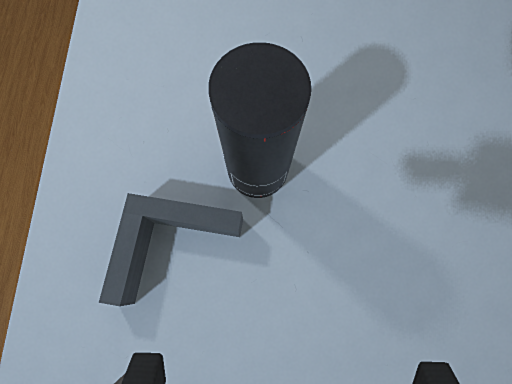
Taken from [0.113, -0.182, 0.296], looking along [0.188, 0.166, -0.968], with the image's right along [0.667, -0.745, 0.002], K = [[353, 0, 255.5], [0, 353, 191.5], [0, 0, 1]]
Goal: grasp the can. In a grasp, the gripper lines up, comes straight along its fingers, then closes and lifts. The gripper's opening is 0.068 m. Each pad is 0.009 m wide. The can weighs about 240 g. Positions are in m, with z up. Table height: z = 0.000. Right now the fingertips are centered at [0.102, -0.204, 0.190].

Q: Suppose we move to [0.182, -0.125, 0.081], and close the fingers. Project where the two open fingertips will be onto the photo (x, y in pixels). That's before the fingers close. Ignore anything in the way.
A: [208, 139] and [312, 142]

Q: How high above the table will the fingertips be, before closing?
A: 0.081 m

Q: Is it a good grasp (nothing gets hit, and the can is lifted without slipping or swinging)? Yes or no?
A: Yes

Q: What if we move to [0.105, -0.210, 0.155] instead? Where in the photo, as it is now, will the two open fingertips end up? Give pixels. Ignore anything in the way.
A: [205, 349] and [390, 355]

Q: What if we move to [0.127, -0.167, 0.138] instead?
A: [173, 234] and [325, 239]

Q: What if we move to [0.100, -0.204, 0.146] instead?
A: [189, 345] and [361, 351]

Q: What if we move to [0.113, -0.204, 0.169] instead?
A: [204, 326] and [405, 332]
